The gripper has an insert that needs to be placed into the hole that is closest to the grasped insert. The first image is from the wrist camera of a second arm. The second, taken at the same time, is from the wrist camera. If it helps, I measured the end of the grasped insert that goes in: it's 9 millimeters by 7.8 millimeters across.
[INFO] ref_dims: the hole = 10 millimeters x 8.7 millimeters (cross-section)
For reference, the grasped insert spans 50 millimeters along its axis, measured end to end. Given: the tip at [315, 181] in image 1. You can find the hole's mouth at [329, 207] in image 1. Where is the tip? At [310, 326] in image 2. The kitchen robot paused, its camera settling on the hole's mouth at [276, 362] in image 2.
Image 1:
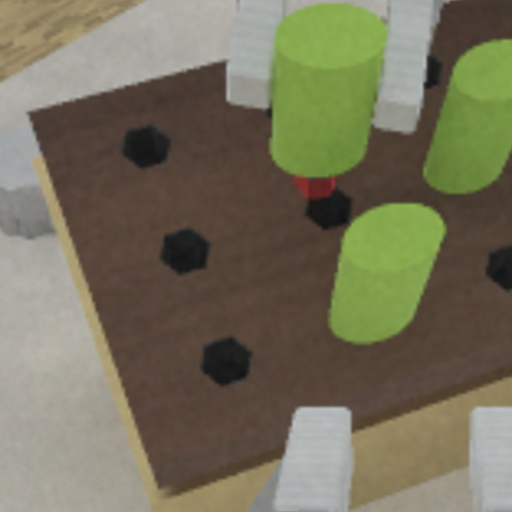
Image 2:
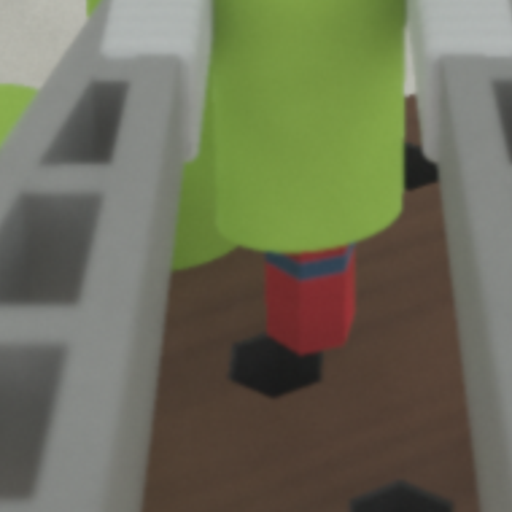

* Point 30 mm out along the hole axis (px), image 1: [339, 133]
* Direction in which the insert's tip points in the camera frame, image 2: [0.00, 0.93, 0.38]
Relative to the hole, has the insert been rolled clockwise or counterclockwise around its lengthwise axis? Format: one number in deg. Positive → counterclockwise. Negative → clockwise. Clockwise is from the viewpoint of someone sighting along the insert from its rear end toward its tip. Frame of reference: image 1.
-11
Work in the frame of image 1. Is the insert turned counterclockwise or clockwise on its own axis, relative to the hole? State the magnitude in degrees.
Clockwise, 11°
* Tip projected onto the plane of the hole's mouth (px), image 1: [313, 195]
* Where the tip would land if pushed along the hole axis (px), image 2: [310, 376]
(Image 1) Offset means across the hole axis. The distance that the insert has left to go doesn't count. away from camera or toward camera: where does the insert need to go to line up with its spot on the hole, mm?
toward camera, 2 mm
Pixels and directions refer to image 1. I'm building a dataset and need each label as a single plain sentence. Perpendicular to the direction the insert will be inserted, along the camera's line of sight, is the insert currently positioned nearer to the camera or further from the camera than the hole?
It is positioned further from the camera.
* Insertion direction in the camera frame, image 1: [-0.14, 0.30, 0.94]
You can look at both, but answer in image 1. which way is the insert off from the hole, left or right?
left
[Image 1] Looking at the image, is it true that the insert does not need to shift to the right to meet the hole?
No
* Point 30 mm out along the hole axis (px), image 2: [273, 102]
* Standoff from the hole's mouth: 6 mm
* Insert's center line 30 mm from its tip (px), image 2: [310, 56]
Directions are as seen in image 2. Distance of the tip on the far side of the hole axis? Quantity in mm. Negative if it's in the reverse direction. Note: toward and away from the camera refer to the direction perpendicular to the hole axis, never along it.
-2
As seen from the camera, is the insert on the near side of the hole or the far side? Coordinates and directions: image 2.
near
